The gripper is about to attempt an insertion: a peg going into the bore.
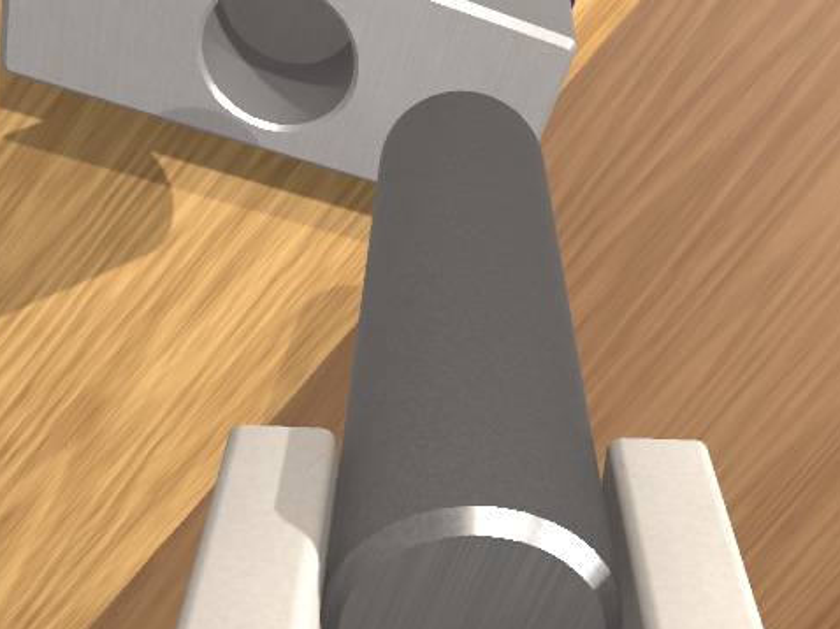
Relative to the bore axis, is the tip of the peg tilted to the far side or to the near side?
far side
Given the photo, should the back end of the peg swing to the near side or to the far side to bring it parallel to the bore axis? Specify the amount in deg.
far side, 11°
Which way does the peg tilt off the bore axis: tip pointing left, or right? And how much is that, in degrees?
right, 1°
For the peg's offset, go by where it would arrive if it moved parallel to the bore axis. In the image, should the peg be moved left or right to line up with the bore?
Left
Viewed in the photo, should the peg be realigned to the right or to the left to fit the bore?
Left
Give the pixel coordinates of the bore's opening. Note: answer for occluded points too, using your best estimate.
(278, 59)
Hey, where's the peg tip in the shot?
(462, 171)
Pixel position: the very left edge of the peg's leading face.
(390, 159)
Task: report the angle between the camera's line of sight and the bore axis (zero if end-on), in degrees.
28°
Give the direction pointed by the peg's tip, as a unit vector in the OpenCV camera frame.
[-0.06, -0.60, 0.79]
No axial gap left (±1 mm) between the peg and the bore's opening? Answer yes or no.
no
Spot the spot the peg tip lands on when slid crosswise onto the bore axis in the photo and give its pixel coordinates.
(255, 166)
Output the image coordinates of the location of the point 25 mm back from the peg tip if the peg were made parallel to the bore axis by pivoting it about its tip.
(462, 248)
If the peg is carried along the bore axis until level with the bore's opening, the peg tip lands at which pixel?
(462, 64)
